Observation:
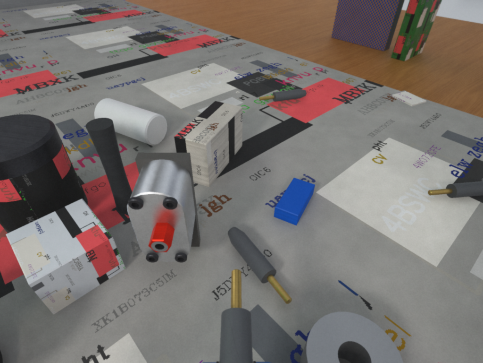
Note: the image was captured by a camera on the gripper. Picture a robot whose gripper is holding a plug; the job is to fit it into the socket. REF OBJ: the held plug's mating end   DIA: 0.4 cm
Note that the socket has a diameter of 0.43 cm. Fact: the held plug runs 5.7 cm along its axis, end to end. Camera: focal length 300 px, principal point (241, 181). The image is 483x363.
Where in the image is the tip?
(236, 271)

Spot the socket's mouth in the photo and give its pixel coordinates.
(159, 246)

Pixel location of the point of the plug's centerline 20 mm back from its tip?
(236, 320)

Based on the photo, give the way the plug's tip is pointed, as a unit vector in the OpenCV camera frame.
[-0.01, -0.65, 0.76]

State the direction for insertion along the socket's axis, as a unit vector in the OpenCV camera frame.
[-0.01, -0.65, 0.76]

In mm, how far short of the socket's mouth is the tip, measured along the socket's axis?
15.5 mm

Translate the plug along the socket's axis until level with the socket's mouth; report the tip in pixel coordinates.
(236, 240)

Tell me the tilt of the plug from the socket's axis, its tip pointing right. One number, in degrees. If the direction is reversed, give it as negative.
0.0

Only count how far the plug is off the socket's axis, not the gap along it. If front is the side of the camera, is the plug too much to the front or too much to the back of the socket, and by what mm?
Too much to the front, 9.9 mm.

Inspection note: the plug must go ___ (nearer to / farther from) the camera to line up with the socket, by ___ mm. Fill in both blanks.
Farther from, 9.9 mm

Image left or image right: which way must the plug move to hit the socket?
Image left

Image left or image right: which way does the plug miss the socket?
Image right

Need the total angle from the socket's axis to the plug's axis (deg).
0.0
